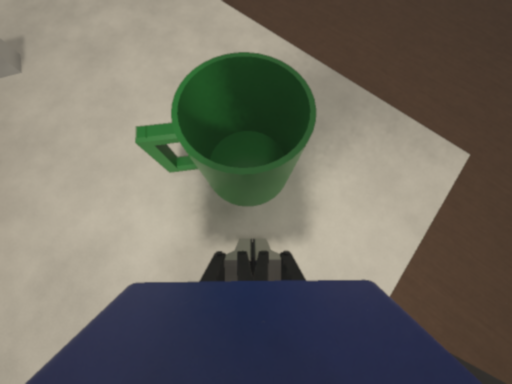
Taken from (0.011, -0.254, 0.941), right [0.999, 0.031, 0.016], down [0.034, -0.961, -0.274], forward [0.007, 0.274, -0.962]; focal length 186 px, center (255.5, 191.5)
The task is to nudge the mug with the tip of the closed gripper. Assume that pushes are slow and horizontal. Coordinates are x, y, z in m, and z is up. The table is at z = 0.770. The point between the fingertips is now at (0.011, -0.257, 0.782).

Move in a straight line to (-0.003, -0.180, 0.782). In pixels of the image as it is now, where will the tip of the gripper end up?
(241, 162)

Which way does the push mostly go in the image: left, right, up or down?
up

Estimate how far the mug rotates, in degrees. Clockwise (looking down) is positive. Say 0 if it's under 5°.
0
